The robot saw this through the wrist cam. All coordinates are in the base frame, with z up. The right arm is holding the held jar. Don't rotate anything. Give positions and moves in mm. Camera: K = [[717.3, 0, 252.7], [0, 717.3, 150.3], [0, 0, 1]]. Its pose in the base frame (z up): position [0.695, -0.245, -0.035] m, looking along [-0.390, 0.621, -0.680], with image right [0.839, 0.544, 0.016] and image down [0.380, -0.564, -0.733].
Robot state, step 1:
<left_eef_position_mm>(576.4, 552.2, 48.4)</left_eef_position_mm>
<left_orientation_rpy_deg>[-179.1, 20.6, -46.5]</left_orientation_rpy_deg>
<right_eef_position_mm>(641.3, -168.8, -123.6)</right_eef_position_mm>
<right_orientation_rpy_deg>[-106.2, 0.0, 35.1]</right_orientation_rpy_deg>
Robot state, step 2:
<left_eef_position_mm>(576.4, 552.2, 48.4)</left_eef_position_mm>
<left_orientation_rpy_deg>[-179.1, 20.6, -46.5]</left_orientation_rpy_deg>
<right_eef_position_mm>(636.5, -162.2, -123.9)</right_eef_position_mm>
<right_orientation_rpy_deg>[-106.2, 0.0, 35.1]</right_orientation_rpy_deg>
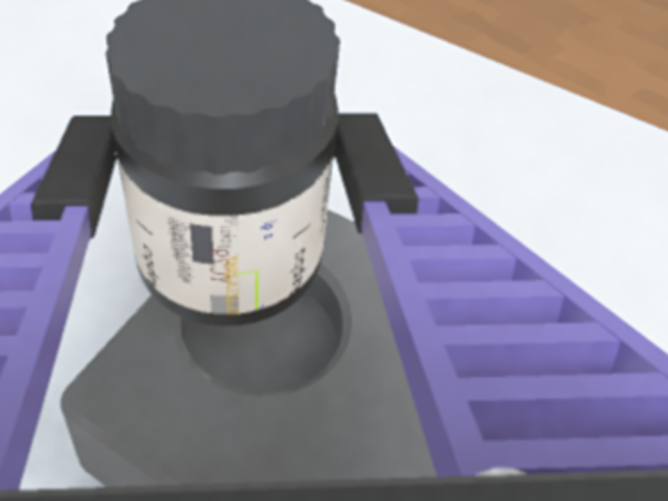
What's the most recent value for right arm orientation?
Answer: [-106.2, 0.0, 35.1]
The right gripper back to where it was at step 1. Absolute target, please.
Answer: (641.3, -168.8, -123.6)
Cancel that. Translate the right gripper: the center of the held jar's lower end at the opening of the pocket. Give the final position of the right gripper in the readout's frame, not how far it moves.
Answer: (638.6, -150.7, -159.4)
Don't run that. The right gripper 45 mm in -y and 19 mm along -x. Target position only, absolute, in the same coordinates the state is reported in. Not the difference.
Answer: (617.5, -207.2, -123.9)
